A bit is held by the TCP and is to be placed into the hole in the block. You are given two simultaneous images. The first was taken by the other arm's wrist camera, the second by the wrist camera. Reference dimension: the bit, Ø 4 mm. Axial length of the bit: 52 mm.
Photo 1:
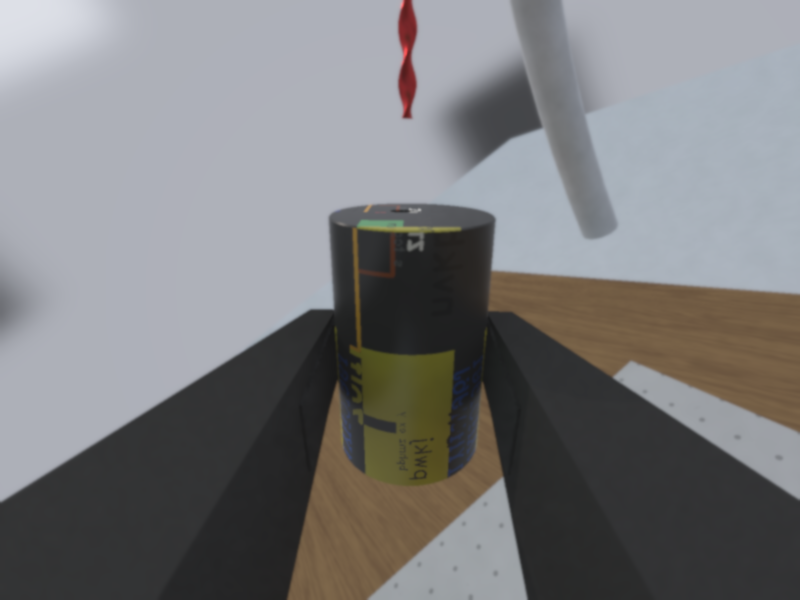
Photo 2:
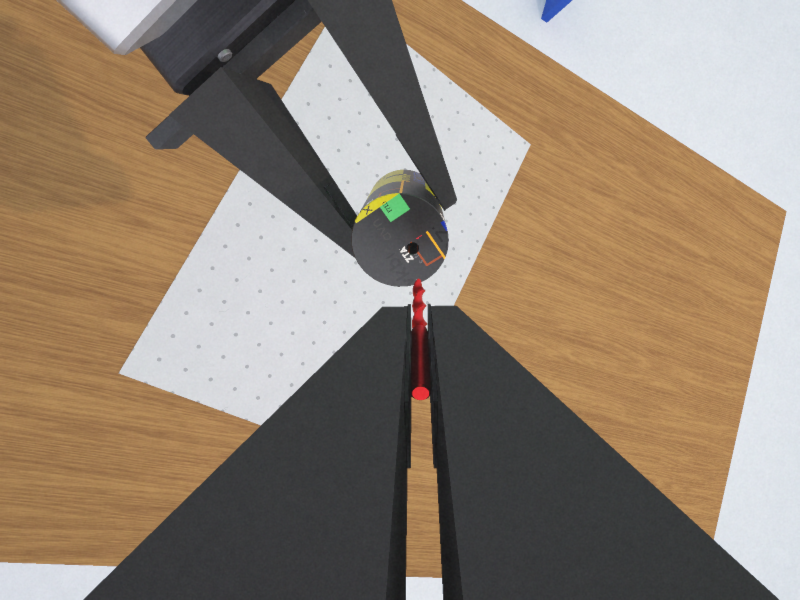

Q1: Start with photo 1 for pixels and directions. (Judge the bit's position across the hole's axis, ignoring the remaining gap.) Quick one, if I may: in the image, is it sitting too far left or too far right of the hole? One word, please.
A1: right

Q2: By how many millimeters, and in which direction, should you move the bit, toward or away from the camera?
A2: 5.6 mm toward the camera

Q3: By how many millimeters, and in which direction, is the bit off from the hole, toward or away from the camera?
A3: 5.6 mm away from the camera

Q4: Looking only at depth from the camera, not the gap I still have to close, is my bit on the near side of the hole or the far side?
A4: It's on the far side.
